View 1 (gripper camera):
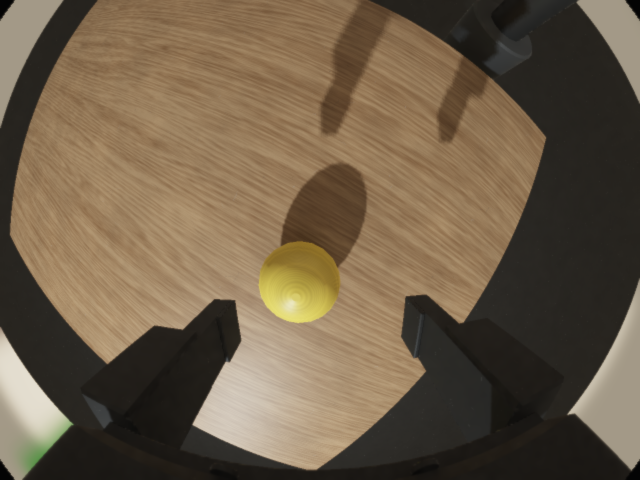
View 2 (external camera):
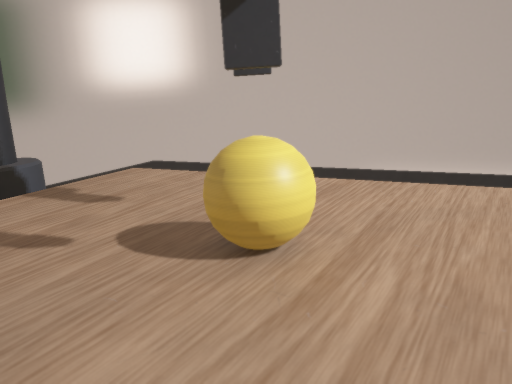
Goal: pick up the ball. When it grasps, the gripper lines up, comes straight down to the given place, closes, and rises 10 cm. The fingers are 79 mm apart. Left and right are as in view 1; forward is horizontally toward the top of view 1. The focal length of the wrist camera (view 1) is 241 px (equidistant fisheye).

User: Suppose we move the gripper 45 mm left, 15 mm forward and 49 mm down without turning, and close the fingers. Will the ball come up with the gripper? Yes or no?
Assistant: No

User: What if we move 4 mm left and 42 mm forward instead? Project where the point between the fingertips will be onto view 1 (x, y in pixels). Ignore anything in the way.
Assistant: (311, 230)

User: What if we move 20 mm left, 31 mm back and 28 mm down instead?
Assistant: (288, 343)
